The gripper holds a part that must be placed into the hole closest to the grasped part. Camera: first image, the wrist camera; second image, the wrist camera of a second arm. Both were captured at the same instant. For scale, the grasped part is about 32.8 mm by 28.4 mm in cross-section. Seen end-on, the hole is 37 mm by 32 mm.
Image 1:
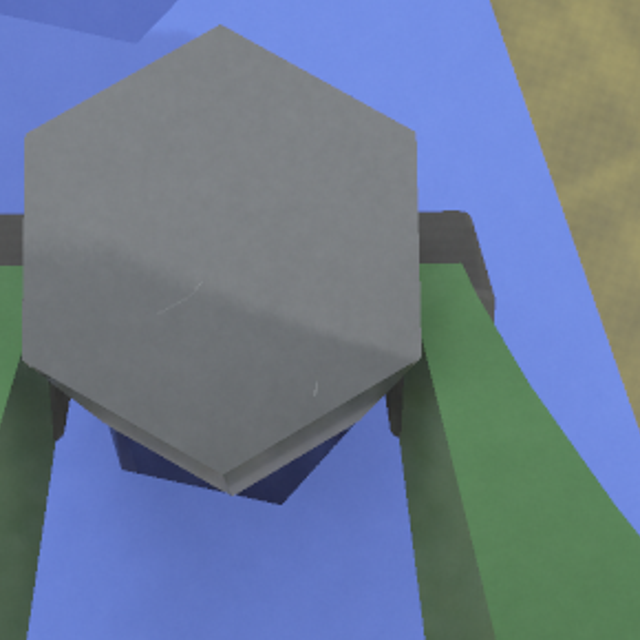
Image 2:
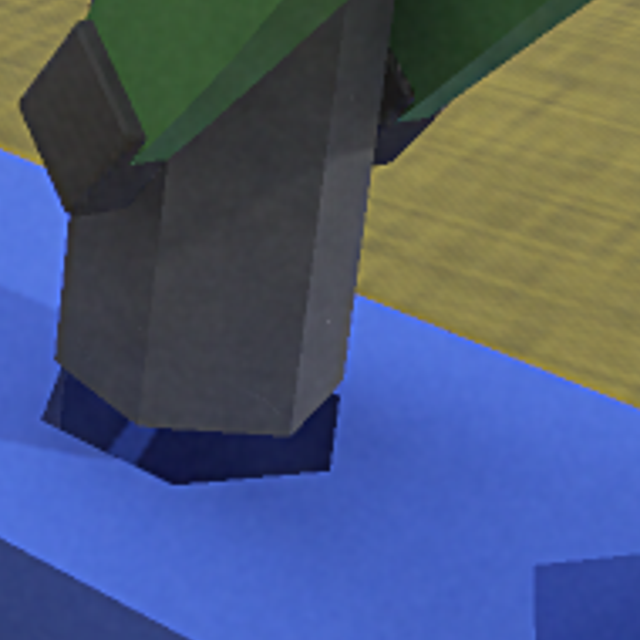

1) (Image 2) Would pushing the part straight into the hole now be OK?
Not yet. Roll the part 17 degrees counterclockwise, as seen from its tail end. Then slide it straight in.
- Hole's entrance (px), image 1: (232, 349)
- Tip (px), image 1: (231, 347)
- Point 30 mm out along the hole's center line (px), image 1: (229, 312)
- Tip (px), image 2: (199, 370)
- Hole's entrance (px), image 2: (193, 408)
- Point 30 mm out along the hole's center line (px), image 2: (222, 161)
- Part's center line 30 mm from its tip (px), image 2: (228, 121)
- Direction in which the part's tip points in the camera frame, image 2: [-0.08, 0.96, 0.26]
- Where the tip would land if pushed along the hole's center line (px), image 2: (194, 409)
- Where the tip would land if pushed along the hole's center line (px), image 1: (231, 352)
